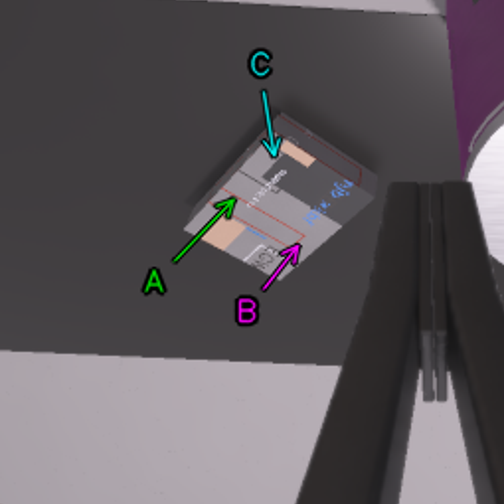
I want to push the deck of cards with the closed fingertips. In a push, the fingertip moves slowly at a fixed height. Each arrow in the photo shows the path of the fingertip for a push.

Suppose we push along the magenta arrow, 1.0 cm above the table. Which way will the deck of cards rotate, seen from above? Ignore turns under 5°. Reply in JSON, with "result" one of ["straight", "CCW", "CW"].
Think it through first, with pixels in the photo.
The push goes from (264, 288) to (297, 246).
In the photo, it goes mostly up.
The center of mass is at (280, 202).
The push's line passes right of the center of mass.
Pushing up, right of the center of mass, turns it counterclockwise.
Answer: {"result": "CCW"}
